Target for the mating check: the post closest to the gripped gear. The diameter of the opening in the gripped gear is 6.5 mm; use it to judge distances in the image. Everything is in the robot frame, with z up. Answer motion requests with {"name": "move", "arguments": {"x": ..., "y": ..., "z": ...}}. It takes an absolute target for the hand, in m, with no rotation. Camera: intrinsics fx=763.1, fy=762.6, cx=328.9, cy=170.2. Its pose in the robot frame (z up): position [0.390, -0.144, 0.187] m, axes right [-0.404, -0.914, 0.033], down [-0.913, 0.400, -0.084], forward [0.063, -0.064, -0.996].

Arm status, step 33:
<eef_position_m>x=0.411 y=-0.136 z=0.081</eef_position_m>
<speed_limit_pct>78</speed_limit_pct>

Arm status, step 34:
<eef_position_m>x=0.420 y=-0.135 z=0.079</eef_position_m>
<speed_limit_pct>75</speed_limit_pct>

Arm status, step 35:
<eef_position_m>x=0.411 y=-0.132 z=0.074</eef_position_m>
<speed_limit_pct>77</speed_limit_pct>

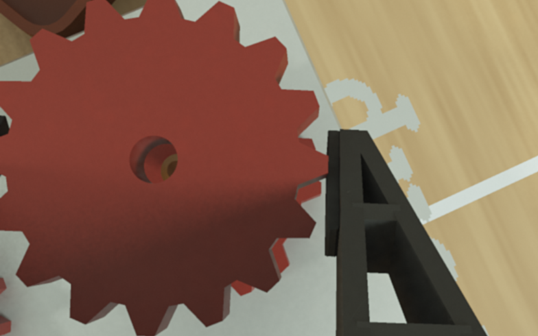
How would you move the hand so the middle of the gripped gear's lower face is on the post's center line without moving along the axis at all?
{"name": "move", "arguments": {"x": 0.411, "y": -0.132, "z": 0.074}}

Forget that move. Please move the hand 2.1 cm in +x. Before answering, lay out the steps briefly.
Now at x=0.411 y=-0.132 z=0.074
Move by x=0.021 y=0.000 z=0.000
x: 0.411 + 0.021 = 0.432
y: -0.132 + 0.000 = -0.132
z: 0.074 + 0.000 = 0.074
Answer: {"name": "move", "arguments": {"x": 0.432, "y": -0.132, "z": 0.074}}
